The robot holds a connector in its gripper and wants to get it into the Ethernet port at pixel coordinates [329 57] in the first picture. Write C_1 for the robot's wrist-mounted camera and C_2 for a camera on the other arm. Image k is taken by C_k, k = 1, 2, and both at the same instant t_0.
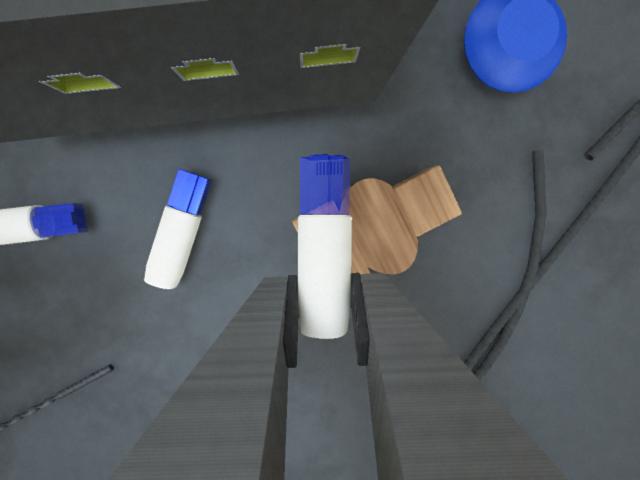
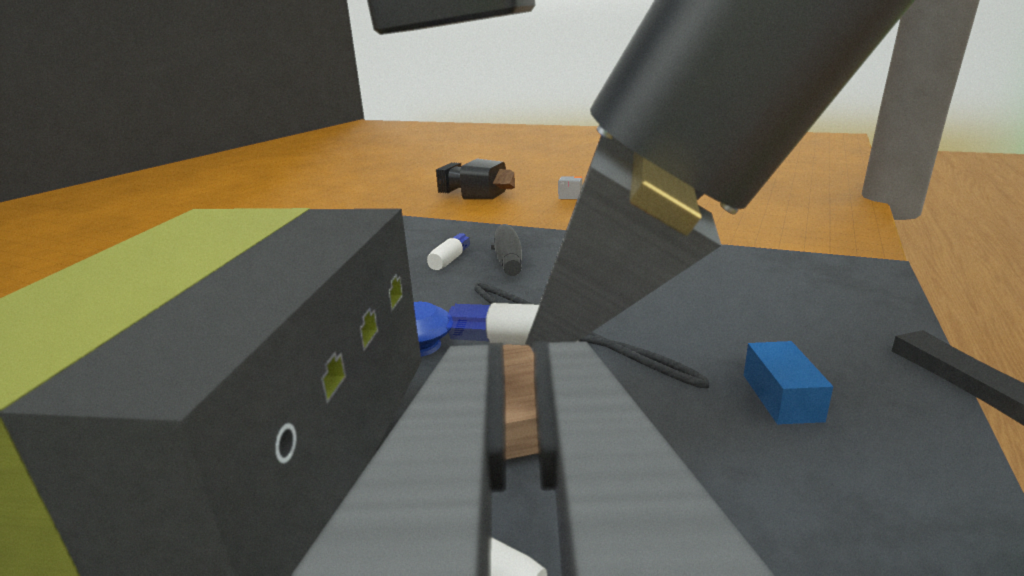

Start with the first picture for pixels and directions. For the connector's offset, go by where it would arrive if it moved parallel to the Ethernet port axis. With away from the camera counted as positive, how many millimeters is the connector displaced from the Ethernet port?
10 mm
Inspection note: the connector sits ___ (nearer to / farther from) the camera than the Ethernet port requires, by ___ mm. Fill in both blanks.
Farther from, 10 mm
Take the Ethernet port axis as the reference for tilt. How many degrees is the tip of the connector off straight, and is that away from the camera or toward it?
2°, away from the camera
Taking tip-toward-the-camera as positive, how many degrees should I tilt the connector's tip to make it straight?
2 degrees
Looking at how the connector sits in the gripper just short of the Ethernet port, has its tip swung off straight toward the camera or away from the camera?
Its tip has swung 2° away from the camera.
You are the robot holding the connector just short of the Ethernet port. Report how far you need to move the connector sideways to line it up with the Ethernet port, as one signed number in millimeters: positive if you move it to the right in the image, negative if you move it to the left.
+4 mm
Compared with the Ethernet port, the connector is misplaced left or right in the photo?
Left
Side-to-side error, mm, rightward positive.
-4 mm
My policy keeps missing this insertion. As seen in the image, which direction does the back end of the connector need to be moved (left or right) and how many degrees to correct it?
Right, 7 degrees
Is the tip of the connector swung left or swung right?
It's swung right.
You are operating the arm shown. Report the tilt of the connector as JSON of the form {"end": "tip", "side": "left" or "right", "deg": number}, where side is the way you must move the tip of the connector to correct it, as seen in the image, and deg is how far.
{"end": "tip", "side": "left", "deg": 7}
